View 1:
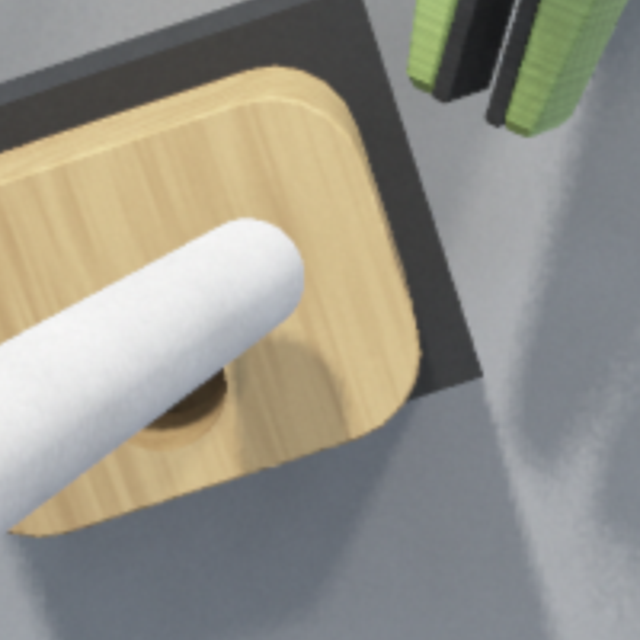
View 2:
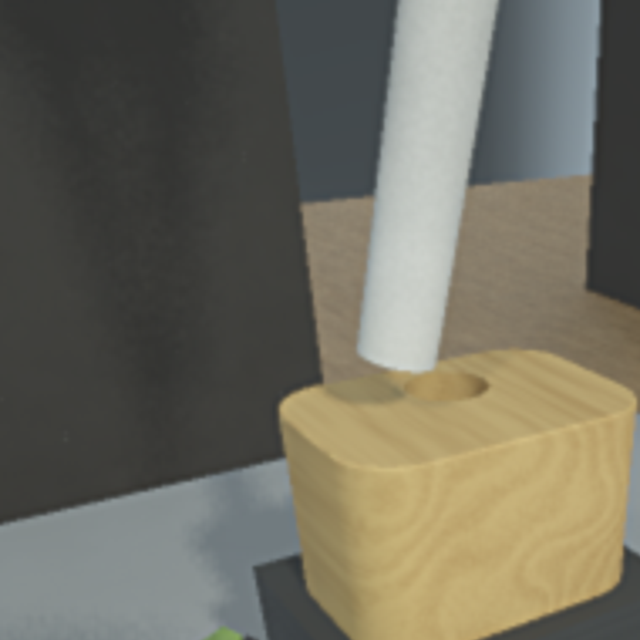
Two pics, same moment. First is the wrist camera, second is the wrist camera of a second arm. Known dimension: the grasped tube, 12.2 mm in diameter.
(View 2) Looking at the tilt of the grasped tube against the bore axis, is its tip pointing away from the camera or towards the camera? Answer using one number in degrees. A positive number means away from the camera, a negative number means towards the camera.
-1.1

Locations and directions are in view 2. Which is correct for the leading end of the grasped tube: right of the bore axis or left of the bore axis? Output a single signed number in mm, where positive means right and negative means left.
-8.0

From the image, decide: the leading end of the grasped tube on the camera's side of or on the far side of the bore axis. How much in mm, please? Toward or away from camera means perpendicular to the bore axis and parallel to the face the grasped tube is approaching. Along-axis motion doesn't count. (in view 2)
16.0 mm to the camera's side

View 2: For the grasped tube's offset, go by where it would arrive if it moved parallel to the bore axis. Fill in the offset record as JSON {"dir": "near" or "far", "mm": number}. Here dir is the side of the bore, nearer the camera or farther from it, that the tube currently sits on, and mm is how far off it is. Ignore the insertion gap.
{"dir": "near", "mm": 16.0}

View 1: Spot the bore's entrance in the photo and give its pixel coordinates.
x=160, y=386

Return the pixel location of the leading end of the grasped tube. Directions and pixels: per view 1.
x=249, y=275

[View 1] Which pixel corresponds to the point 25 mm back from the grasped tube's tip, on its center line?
x=187, y=315

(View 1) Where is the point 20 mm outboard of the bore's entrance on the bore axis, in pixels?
x=149, y=428

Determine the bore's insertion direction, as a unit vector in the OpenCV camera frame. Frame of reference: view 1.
[-0.04, -0.31, 0.95]

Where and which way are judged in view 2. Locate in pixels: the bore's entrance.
x=446, y=386

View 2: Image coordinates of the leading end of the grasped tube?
x=396, y=357

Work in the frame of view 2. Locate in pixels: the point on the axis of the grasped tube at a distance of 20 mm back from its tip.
x=417, y=215

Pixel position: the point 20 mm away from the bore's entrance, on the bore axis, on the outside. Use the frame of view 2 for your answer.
x=441, y=263

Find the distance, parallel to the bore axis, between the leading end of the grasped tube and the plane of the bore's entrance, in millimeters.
10.2 mm

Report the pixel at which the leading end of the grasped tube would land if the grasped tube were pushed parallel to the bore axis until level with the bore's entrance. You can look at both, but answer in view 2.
x=401, y=421

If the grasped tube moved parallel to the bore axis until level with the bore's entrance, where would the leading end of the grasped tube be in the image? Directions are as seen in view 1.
x=251, y=259

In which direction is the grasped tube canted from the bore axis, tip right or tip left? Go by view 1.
right

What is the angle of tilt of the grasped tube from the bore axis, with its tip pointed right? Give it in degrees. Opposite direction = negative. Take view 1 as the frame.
+12.6
